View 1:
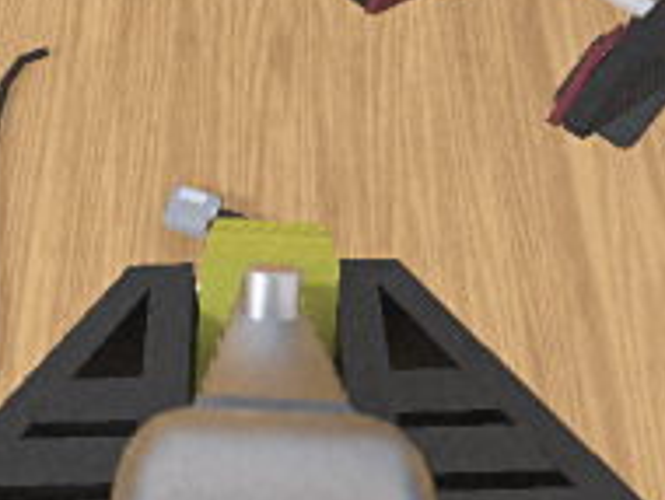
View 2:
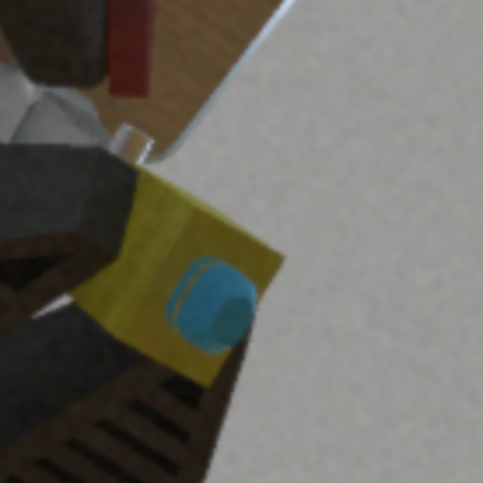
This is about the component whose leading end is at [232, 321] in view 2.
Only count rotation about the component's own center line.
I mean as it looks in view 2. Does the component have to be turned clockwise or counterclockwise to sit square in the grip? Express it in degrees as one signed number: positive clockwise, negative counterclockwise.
4
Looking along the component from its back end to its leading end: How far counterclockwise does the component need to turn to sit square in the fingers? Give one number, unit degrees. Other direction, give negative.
4
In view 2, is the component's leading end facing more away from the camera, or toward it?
toward
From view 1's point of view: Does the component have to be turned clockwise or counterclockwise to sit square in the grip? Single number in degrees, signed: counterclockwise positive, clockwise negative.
4
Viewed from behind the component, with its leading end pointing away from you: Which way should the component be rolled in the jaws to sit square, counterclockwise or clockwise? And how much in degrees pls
counterclockwise, 4°
